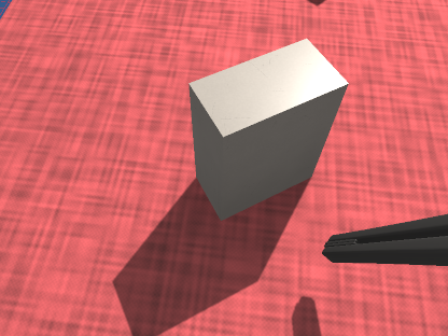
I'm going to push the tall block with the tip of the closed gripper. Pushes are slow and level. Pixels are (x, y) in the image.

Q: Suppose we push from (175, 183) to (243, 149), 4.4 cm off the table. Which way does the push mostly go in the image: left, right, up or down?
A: right

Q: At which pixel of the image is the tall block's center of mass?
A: (260, 137)

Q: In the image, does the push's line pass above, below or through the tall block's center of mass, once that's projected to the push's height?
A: Below it

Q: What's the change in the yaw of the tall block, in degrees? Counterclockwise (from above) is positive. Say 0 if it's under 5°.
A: 19
